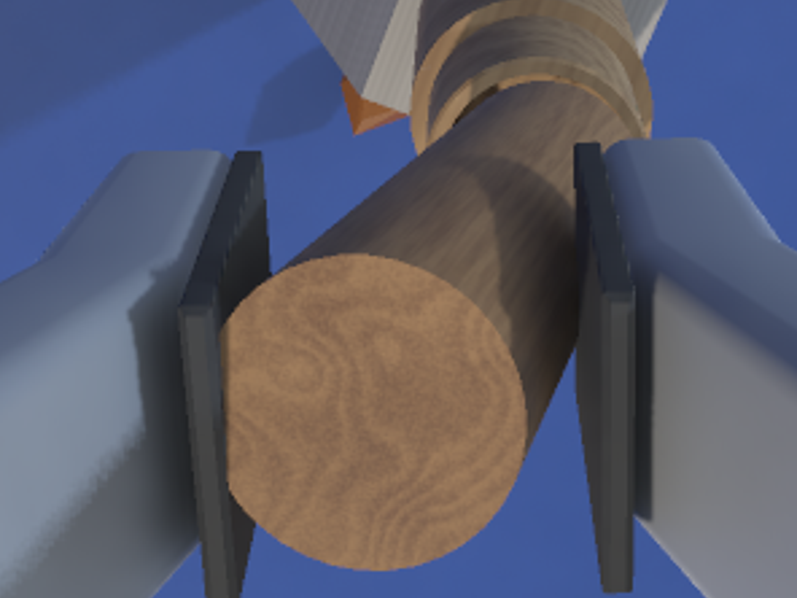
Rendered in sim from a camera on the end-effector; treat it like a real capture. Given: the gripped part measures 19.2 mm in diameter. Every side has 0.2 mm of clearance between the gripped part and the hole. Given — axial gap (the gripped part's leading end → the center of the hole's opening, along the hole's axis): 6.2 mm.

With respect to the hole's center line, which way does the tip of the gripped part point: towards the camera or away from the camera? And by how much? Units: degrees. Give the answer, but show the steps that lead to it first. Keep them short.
Tip at [545, 176]
50 mm back along its center line: [441, 313]
If it were straight, that would be at [577, 420]
The difference has a component of 114.5 px towards the camera
At about 12.62 px/mm, that's 114.5 / 12.62 = 9.1 mm
Its rear end leans asin(9.1 / 50) = 10° that way, so its tip points away from the camera
So: 10° away
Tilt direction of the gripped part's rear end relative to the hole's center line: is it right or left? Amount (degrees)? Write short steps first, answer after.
Tip at [545, 176]
50 mm back along its center line: [441, 313]
If it were straight, that would be at [577, 420]
The difference has a component of 120.6 px left
At about 14.09 px/mm, that's 120.6 / 14.09 = 8.6 mm
Its rear end leans asin(8.6 / 50) = 10° that way, so its tip points right
So: 10° left
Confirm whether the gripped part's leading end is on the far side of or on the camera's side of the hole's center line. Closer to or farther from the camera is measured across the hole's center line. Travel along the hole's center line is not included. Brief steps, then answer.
Tip at [545, 176], hole at [538, 165]
Gap along the axis ≈ 6.2 mm
Pushed straight in, it lands at [542, 155]
Its miss has a component of 9.7 px towards the camera
Scale that way ≈ 9.16 px/mm
Offset = 9.7 / 9.16 = 1.1 mm
So: Camera's side
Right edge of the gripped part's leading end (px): [640, 167]
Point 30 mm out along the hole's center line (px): [553, 285]
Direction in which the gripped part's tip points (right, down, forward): [0.12, -0.19, 0.97]
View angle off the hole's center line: 20°
